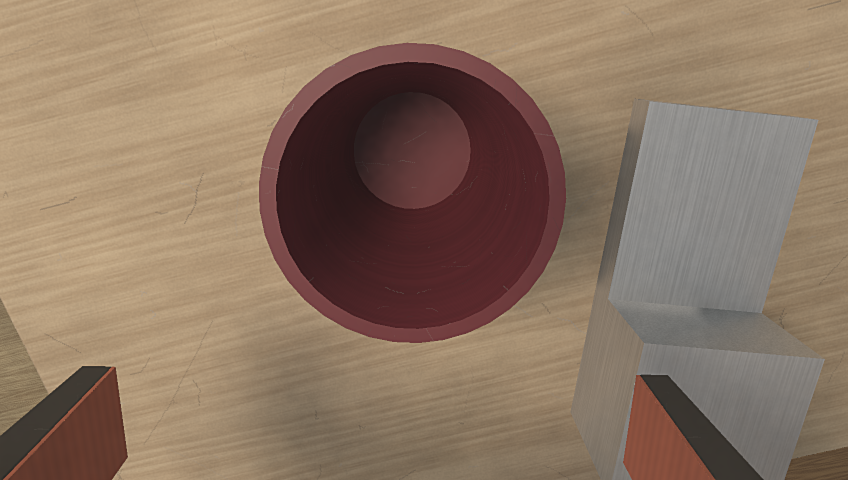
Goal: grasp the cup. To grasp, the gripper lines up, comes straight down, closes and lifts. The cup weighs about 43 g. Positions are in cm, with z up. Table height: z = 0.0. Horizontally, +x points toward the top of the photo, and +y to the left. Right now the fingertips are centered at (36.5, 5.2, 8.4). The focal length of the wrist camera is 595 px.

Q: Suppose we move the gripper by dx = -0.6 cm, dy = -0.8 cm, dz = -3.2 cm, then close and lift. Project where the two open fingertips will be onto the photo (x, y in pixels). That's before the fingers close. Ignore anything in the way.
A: (212, 364) and (615, 371)

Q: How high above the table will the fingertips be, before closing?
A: 5.2 cm

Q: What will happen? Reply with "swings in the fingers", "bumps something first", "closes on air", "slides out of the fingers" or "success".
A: closes on air

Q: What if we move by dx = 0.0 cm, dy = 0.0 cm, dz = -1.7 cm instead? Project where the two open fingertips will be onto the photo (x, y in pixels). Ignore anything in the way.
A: (155, 371) and (604, 378)

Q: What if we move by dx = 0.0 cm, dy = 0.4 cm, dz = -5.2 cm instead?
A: (188, 312) and (554, 318)

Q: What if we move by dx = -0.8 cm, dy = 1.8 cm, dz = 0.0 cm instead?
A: (45, 446) and (546, 452)

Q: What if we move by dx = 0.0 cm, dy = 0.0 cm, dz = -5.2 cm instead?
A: (203, 312) and (568, 319)
